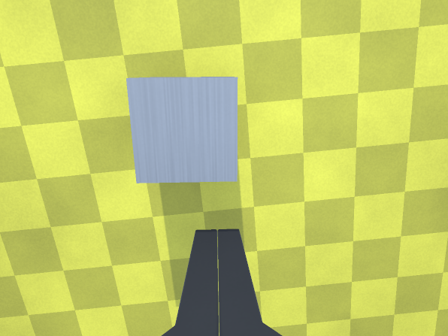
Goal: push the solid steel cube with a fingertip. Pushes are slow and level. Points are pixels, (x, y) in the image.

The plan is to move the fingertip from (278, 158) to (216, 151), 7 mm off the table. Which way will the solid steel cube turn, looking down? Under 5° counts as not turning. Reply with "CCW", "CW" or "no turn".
CW
